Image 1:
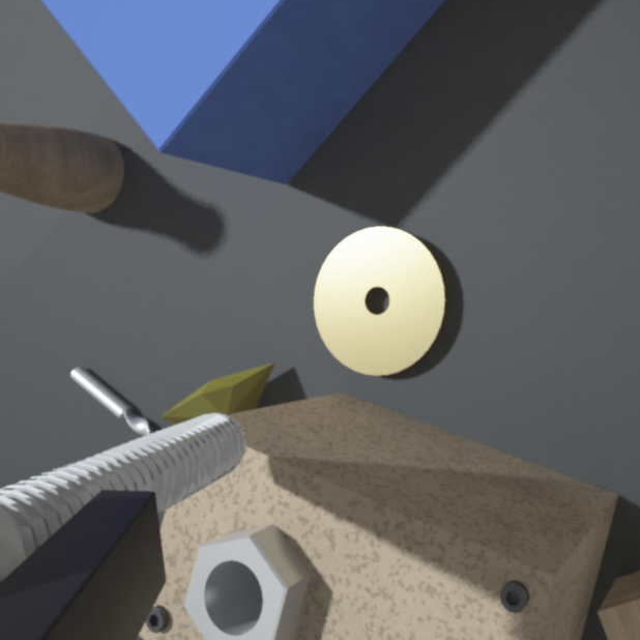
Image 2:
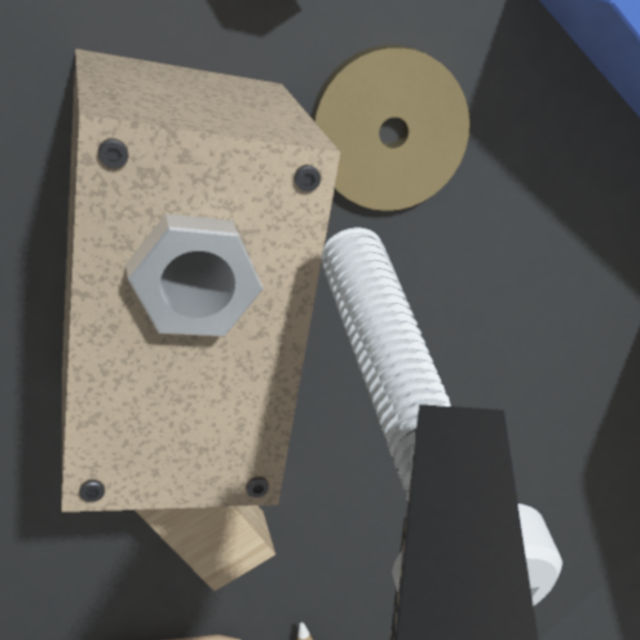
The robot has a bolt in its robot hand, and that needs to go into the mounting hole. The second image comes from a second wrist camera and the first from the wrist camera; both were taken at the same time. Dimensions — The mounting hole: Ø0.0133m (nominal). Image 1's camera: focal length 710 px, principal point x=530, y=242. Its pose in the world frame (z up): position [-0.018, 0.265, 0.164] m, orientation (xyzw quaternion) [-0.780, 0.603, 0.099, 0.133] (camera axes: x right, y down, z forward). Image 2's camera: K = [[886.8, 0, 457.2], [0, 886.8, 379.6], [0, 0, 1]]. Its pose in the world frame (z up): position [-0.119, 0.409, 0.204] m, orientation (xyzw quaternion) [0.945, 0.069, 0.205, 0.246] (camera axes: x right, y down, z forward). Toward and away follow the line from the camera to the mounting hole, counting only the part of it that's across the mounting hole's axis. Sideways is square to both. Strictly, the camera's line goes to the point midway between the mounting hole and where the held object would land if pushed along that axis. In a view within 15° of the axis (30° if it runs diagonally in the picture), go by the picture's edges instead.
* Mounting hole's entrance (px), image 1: x=233, y=597
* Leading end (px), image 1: x=215, y=444
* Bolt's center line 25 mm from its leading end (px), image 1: x=142, y=478
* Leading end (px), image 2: x=351, y=251
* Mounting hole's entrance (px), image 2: x=198, y=284
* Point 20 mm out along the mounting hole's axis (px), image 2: x=213, y=334
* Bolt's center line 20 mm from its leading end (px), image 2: x=381, y=326
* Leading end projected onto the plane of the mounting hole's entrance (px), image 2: x=347, y=245
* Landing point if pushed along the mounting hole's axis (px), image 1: x=226, y=441

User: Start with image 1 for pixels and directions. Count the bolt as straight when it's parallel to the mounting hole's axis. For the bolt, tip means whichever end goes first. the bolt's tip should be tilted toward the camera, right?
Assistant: yes

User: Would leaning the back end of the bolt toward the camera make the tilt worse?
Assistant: Yes
